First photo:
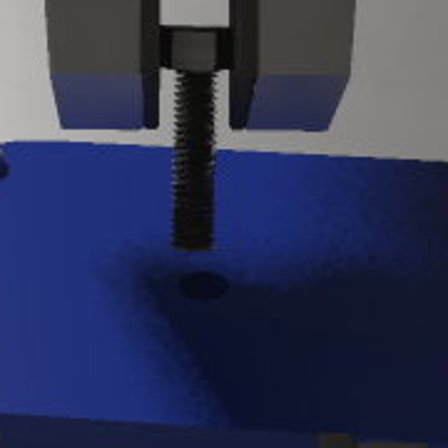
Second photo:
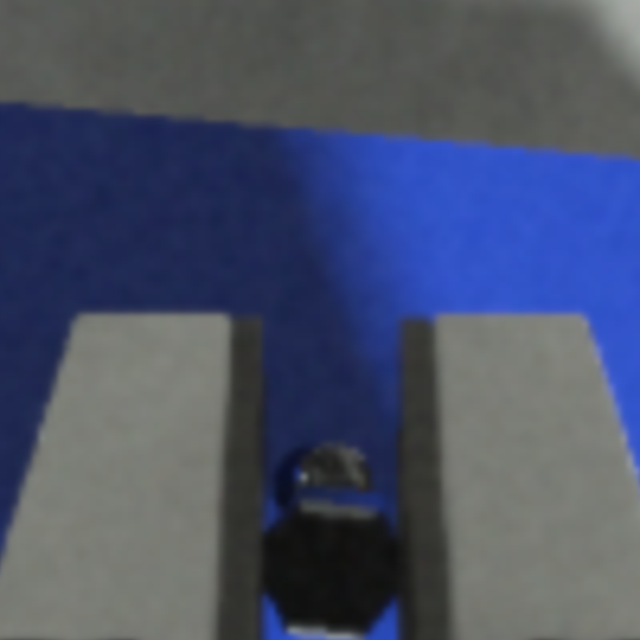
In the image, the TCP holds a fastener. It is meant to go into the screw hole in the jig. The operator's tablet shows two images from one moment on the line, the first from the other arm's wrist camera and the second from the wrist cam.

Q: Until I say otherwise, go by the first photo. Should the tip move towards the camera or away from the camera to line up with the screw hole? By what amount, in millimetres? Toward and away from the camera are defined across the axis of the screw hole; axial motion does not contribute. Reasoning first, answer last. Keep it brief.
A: Tip at (192, 248), screw hole at (203, 285)
Gap along the axis ≈ 3.5 mm
Pushed straight in, it lands at (191, 282)
Its miss has a component of 2.9 px away from the camera
Scale that way ≈ 6.46 px/mm
Offset = 2.9 / 6.46 = 0.4 mm
Answer: 0.4 mm towards

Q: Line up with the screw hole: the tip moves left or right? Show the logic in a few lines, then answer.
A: Tip at (192, 248), screw hole at (203, 285)
Gap along the axis ≈ 3.5 mm
Pushed straight in, it lands at (191, 282)
Its miss has a component of 12.0 px left
Scale that way ≈ 11.39 px/mm
Offset = 12.0 / 11.39 = 1.1 mm
Answer: right

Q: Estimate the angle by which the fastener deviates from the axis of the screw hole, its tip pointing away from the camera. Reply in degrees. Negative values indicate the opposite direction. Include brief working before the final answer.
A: If it were straight, the fastener would be seen about 57° from end-on
It's seen about 81° from end-on
Its back end leans 81 - 57 = 24° away from the camera, so its tip points towards the camera
Answer: -24

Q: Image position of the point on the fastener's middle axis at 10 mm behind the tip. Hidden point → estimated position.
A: (194, 134)

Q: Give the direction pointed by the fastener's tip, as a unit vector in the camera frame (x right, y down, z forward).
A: [-0.02, 0.99, 0.14]

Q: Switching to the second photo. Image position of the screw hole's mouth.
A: (313, 486)

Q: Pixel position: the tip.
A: (334, 481)

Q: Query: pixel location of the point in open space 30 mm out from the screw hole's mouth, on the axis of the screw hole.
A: (313, 345)

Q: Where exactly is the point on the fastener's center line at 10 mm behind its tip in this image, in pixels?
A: (332, 526)

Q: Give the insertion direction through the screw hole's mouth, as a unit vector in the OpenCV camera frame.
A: [0.00, 0.36, 0.93]

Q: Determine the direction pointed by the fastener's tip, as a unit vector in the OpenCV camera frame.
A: [0.01, -0.06, 1.00]

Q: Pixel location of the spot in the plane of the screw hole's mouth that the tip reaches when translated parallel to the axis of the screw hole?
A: (333, 495)

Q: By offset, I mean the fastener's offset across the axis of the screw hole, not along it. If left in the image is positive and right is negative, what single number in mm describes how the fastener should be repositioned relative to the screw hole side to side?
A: +1.0 mm

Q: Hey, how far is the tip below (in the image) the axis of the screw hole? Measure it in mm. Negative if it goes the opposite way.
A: 0.5
